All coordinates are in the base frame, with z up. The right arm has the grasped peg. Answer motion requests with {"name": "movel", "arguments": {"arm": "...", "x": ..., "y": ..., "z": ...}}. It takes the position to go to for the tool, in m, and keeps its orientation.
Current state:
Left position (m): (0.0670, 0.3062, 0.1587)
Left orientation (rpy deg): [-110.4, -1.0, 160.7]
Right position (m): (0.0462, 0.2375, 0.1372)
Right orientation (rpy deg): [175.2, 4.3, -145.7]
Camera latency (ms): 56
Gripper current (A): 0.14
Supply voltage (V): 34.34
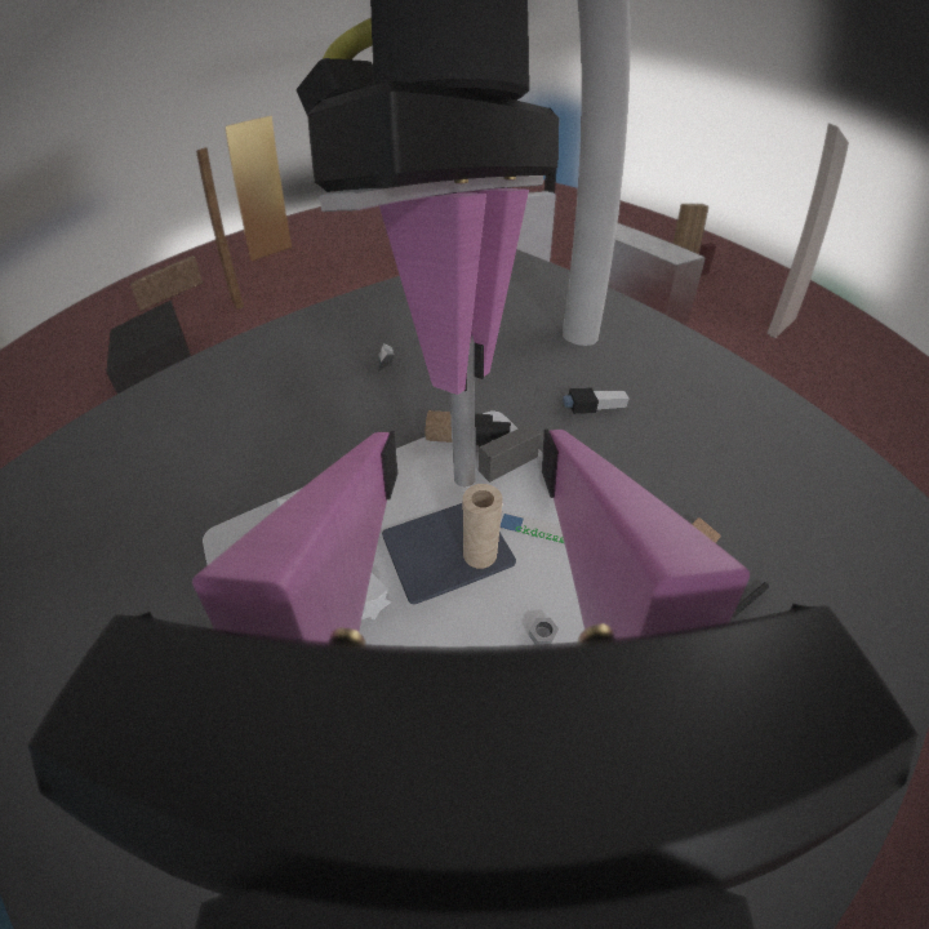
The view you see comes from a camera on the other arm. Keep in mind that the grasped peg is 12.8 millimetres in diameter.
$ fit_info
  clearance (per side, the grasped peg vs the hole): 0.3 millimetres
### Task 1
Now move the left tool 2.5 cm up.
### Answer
{"name": "movel", "arguments": {"arm": "left", "x": 0.0670, "y": 0.3062, "z": 0.1837}}
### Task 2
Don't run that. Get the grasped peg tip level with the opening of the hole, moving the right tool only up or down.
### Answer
{"name": "movel", "arguments": {"arm": "right", "x": 0.0462, "y": 0.2375, "z": 0.1312}}
